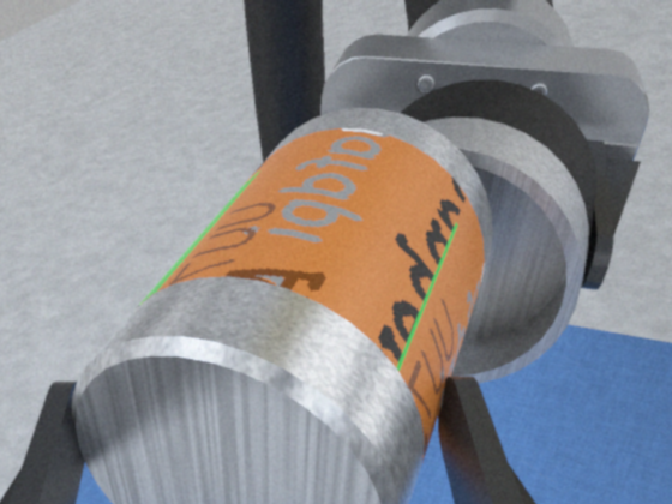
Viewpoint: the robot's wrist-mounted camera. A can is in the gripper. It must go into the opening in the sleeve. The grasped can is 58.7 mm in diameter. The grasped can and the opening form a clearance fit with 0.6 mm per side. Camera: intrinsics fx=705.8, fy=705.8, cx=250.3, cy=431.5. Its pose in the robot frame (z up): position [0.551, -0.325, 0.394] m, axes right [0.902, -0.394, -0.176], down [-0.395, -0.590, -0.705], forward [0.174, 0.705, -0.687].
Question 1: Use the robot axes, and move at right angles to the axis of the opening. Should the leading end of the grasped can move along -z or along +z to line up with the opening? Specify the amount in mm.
14.6 mm -z
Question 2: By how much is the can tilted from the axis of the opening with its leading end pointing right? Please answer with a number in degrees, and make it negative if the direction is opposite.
-1
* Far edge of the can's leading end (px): (331, 309)
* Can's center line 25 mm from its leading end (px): (338, 283)
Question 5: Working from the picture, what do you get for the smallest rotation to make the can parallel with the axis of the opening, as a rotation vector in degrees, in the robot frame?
[-1, 1, -1]
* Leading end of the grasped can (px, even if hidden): (369, 228)
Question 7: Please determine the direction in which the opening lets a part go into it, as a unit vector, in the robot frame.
[0.72, 0.69, -0.07]
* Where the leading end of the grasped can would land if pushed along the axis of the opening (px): (372, 222)
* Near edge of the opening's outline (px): (499, 175)
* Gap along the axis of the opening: 3.1 mm
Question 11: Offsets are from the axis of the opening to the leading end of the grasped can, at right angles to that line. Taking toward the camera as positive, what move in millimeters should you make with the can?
-6.2 mm
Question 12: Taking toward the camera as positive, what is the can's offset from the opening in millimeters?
6.2 mm
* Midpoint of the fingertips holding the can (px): (262, 394)
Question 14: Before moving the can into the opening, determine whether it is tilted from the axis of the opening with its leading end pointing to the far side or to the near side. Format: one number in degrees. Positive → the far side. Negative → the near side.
-1
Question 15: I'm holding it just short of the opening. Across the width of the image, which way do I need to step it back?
To the right.
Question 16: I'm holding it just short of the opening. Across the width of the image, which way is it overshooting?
To the left.
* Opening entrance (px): (437, 280)
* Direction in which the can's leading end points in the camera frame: [0.38, -0.67, 0.64]
